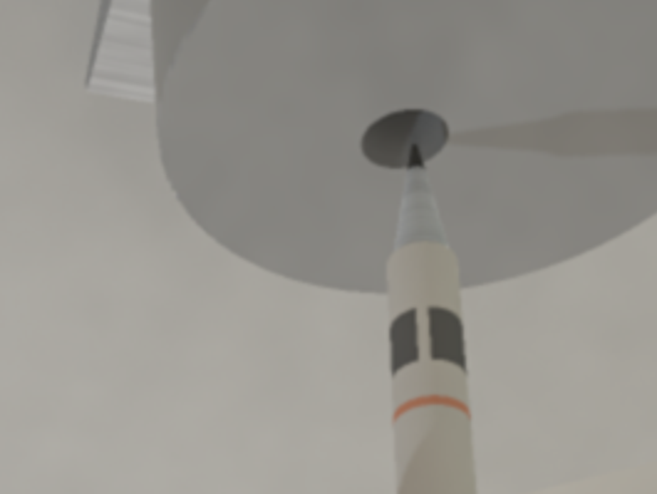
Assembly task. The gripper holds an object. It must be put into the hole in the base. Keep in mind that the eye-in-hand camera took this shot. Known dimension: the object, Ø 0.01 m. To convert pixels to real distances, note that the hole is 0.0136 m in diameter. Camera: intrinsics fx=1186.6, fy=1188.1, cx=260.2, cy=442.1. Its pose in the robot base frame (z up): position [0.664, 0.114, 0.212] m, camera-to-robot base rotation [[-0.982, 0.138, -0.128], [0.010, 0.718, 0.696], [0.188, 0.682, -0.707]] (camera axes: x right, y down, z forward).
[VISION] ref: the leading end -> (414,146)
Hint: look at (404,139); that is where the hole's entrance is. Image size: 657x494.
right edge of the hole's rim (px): (448,130)
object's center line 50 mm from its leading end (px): (431,416)
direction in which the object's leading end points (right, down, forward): [0.03, -0.84, 0.54]
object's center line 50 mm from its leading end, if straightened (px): (466,437)
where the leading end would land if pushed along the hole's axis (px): (413,139)

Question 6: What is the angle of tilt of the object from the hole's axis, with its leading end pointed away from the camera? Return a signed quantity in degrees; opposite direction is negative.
8

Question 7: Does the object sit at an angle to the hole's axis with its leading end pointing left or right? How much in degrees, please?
right, 5°

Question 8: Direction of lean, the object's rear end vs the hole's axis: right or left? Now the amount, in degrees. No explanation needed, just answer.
left, 5°

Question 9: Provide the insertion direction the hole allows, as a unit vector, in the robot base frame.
[-0.10, -0.34, -0.94]

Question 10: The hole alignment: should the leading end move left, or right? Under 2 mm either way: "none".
none

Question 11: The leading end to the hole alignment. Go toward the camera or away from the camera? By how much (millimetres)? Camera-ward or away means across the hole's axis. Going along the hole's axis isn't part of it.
toward, 0.3 mm

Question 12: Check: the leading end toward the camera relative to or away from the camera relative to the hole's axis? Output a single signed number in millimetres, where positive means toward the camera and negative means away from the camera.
-0.3

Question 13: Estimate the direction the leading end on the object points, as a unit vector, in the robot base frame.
[-0.21, -0.23, -0.95]

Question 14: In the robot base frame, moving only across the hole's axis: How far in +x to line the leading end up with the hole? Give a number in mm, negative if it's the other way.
1.3

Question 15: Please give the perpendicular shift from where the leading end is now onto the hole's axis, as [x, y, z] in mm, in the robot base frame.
[1.3, 0.0, -0.1]
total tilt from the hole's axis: 9°
